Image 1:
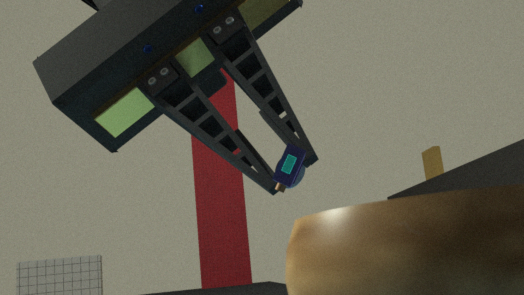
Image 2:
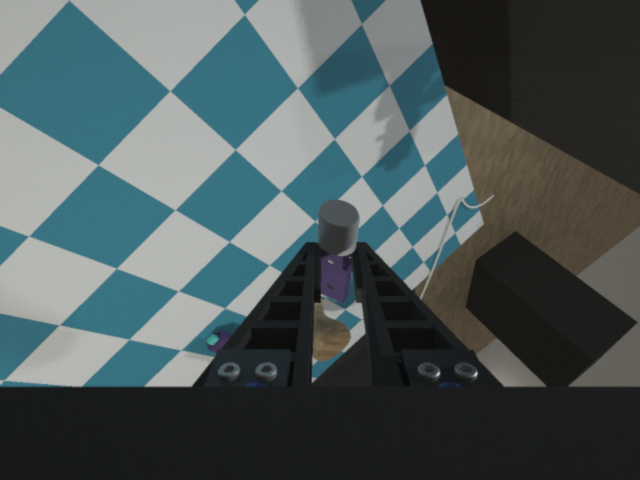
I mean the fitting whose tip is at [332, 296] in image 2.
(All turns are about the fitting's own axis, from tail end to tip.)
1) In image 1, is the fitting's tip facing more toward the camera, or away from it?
toward

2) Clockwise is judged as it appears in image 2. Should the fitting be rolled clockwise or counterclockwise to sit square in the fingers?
counterclockwise
